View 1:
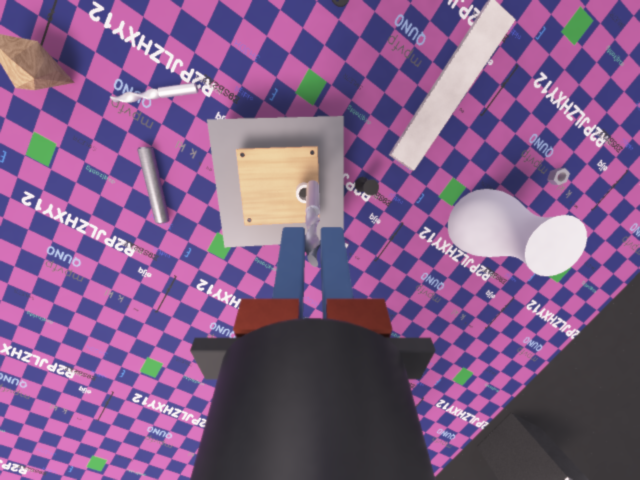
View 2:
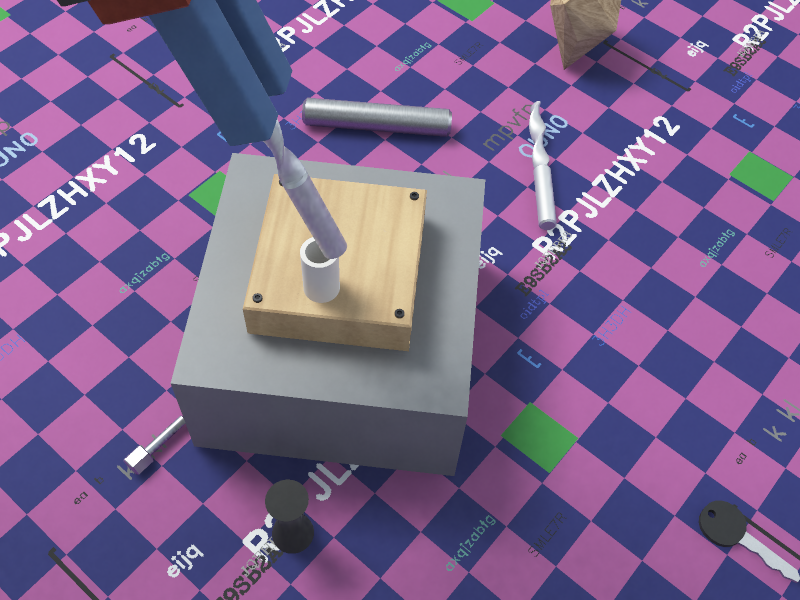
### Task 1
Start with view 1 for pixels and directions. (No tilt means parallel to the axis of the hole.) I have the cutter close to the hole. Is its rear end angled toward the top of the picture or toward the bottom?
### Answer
Bottom

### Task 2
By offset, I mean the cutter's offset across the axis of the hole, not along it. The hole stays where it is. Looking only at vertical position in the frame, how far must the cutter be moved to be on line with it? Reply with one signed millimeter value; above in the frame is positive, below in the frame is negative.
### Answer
-8 mm

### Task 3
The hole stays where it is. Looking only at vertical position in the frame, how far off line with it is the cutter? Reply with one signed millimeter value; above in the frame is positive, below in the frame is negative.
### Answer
+8 mm

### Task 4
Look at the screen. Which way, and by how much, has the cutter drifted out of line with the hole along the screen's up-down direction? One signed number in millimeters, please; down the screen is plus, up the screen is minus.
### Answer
-8 mm

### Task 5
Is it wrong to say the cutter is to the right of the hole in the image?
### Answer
No

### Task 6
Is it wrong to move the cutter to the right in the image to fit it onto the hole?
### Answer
Yes

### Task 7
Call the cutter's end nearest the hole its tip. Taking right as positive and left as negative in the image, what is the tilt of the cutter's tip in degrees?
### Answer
4°

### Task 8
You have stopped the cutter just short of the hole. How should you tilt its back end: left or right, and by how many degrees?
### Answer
Right, 4°

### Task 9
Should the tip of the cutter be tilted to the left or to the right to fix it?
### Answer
The tip should be tilted to the left.
